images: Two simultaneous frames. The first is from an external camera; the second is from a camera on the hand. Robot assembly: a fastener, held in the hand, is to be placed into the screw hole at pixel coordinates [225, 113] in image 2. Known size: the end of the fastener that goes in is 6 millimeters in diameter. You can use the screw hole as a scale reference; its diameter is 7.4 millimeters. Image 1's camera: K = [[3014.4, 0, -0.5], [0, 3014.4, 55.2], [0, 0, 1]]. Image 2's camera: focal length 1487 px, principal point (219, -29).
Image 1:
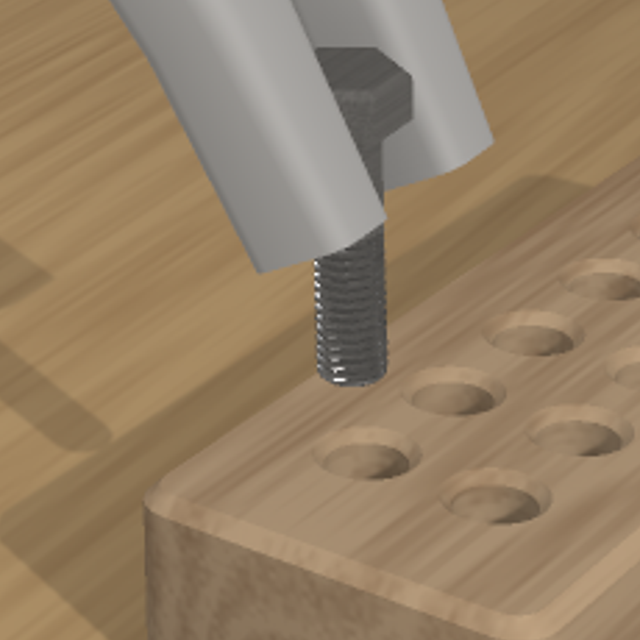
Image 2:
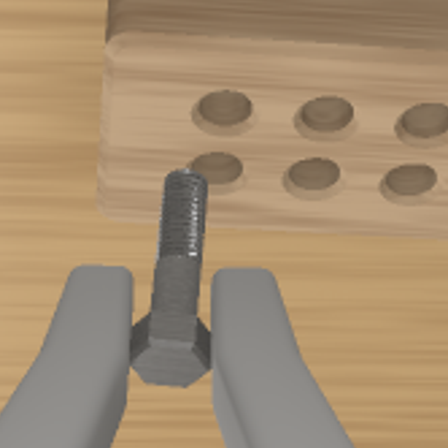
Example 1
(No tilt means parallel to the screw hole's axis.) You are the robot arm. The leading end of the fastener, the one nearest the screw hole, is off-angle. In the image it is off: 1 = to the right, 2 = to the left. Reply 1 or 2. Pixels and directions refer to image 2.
1
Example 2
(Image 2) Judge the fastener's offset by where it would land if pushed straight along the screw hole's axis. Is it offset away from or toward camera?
Away
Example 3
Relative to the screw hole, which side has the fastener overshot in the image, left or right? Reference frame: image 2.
Left
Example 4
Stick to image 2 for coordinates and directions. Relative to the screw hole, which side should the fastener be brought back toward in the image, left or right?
Right
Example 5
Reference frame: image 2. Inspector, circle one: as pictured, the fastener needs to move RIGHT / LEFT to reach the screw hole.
Right
